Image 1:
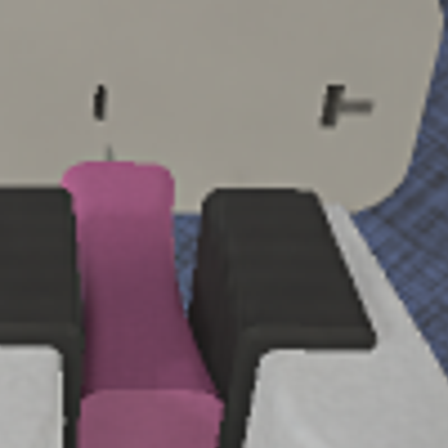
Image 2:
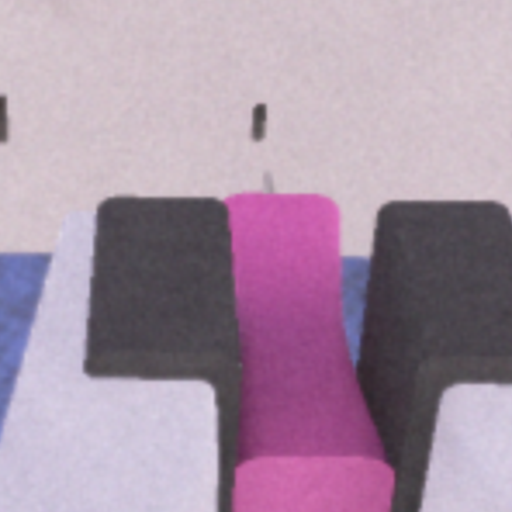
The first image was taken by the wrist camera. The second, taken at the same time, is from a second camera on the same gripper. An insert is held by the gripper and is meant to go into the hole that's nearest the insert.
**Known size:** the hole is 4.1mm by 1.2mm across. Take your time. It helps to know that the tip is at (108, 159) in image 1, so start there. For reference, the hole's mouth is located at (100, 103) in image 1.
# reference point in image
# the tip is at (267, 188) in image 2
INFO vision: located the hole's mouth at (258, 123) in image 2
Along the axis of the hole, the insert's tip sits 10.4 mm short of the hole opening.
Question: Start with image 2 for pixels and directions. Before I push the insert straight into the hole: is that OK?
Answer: Yes. It's lined up and straight, so slide it straight in.
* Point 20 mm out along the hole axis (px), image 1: (116, 220)
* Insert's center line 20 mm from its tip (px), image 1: (126, 300)
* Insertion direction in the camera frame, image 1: [0.01, -0.53, 0.85]
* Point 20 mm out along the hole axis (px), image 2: (275, 258)
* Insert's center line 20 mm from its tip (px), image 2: (287, 350)
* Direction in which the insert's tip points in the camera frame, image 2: [0.01, -0.53, 0.85]
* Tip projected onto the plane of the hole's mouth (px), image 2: (258, 123)
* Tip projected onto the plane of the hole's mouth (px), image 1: (100, 103)
